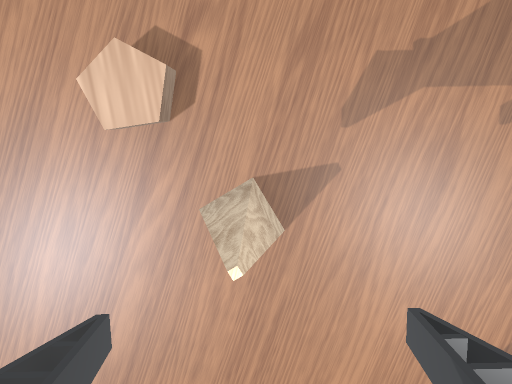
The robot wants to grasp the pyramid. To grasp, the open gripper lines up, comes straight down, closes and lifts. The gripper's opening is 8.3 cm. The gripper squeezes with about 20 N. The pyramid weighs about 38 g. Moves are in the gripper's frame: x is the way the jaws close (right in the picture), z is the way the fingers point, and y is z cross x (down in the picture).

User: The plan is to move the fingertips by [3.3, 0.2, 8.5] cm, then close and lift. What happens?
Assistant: A finger hits the pyramid on the way in.

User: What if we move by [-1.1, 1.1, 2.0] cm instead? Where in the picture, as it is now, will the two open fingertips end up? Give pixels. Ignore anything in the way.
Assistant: [99, 332] and [350, 327]

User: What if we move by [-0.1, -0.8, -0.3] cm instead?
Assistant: [99, 309] and [405, 303]

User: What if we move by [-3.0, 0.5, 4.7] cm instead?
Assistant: [75, 285] and [288, 281]

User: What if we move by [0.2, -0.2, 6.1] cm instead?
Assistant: [162, 256] and [359, 252]

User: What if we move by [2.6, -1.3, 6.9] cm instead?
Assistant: [220, 224] and [410, 220]
